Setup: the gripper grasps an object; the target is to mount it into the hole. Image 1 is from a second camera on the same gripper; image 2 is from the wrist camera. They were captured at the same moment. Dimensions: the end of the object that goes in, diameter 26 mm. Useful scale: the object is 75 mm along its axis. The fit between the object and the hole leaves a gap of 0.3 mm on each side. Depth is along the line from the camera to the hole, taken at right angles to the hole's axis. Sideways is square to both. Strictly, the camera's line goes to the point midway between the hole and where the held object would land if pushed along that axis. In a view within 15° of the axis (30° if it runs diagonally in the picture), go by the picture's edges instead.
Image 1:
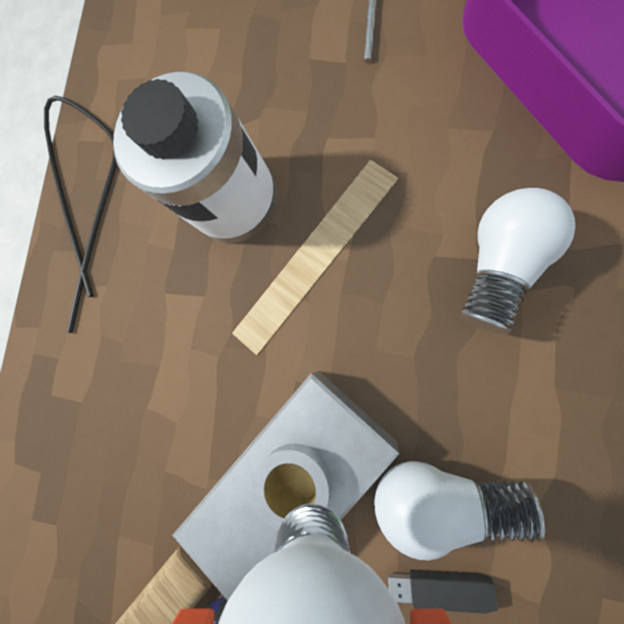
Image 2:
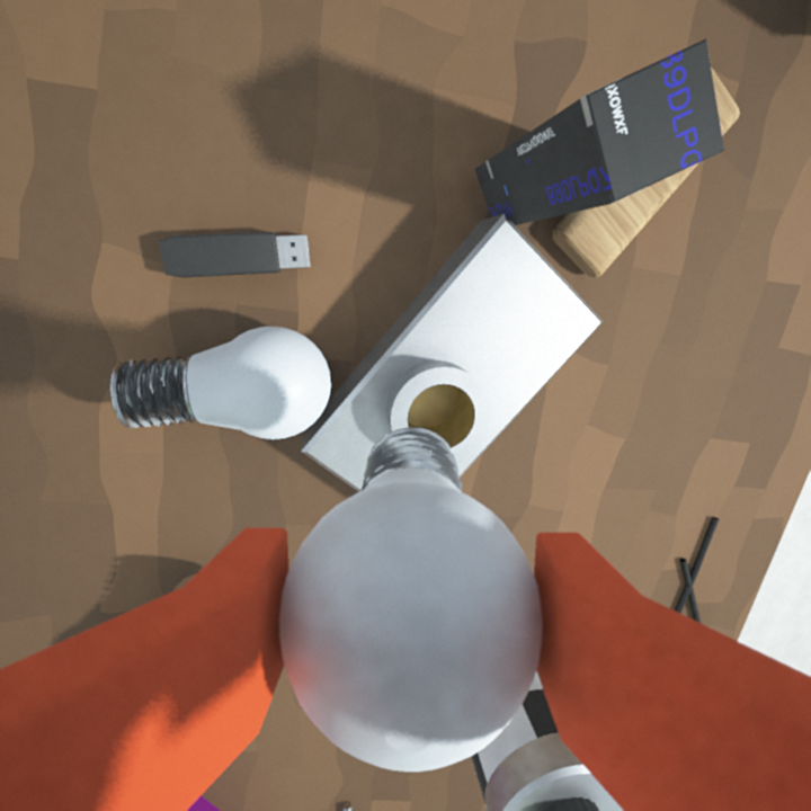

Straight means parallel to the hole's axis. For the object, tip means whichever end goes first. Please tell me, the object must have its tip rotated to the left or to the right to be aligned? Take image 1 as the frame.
To the right.

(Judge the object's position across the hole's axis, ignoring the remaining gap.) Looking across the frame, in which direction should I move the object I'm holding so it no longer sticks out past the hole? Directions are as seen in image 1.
To the left.

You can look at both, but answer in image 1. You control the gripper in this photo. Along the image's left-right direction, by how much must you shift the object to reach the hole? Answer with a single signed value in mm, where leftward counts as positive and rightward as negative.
+16.9 mm

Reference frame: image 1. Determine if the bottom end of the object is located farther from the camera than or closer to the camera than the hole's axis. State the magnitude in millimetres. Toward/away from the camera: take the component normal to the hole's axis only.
8.5 mm closer

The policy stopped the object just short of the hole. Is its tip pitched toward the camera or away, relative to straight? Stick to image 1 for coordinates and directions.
Its tip is pitched away from the camera.

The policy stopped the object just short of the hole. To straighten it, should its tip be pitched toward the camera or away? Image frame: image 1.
Its tip should be pitched toward the camera.
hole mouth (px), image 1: [289, 491]
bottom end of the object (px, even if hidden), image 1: [311, 539]
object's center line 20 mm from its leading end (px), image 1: [311, 571]
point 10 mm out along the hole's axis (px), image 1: [284, 499]
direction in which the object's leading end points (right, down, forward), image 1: [0.00, 0.15, 0.99]
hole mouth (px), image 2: [441, 417]
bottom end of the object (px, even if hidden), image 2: [412, 467]
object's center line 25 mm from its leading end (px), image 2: [411, 516]
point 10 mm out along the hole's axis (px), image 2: [448, 426]
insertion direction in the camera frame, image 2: [-0.16, -0.29, 0.94]
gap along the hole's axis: 42.1 mm
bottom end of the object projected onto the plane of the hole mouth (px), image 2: [392, 420]
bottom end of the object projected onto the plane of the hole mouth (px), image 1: [327, 493]
